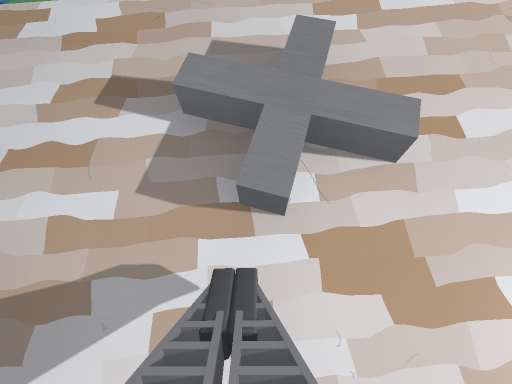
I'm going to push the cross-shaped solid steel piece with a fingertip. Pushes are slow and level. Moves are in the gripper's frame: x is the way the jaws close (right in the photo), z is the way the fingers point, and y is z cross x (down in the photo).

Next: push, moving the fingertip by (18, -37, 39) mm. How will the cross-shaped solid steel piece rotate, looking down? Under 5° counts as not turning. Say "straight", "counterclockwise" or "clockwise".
straight

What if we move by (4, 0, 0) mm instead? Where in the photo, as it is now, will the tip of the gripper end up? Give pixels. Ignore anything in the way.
(246, 280)

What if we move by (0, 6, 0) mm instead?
(236, 291)

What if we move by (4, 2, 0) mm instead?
(246, 285)

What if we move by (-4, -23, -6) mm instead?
(219, 238)

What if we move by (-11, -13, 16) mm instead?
(210, 230)
